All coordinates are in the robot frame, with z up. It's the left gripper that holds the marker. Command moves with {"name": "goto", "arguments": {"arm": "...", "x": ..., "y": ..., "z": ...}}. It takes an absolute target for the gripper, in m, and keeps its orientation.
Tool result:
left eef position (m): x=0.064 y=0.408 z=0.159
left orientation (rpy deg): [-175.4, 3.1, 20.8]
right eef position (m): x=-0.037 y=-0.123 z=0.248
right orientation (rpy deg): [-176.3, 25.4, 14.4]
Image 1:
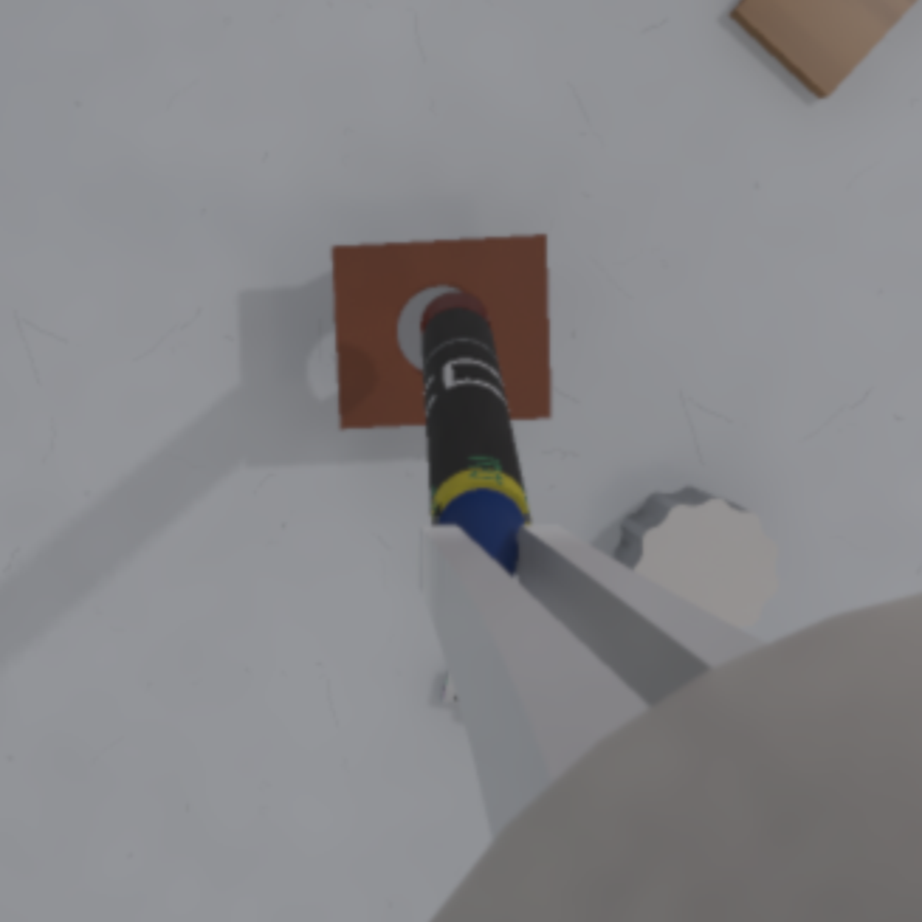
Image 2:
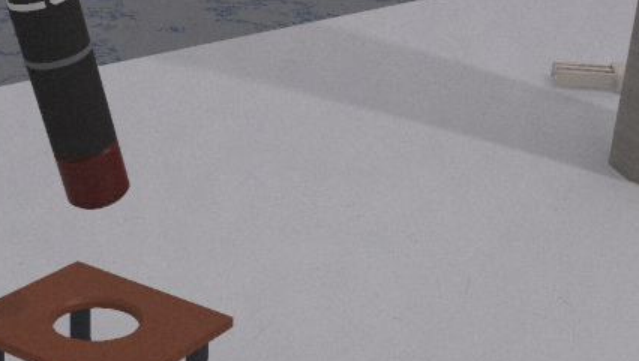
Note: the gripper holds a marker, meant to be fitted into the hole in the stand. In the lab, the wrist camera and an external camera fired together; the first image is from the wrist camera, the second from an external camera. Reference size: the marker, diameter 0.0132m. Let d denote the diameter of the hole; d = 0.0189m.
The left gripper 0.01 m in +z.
{"name": "goto", "arguments": {"arm": "left", "x": 0.064, "y": 0.408, "z": 0.169}}

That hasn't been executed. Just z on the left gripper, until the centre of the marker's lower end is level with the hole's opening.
{"name": "goto", "arguments": {"arm": "left", "x": 0.064, "y": 0.408, "z": 0.131}}

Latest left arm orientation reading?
[-175.4, 3.1, 20.8]
